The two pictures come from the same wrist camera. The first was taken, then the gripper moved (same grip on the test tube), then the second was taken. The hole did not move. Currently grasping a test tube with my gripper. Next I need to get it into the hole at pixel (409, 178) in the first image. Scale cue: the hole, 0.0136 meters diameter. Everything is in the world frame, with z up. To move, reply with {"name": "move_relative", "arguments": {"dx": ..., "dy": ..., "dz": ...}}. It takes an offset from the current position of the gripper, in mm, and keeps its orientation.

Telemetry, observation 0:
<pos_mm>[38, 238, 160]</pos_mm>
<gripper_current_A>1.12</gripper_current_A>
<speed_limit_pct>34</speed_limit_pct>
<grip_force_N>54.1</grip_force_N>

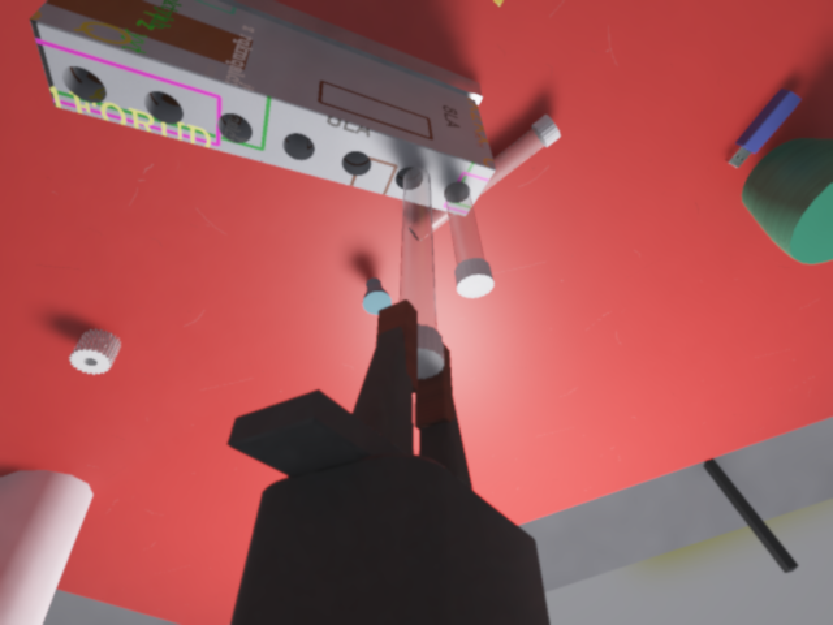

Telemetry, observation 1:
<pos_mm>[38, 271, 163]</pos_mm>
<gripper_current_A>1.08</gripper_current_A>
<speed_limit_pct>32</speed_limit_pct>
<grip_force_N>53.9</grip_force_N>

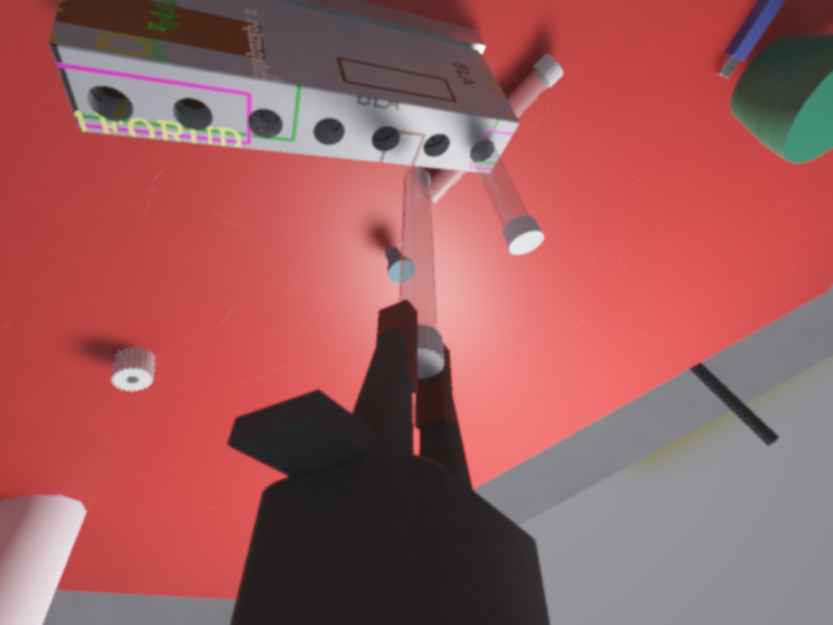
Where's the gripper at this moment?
[38, 271, 163]
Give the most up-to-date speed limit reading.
32%
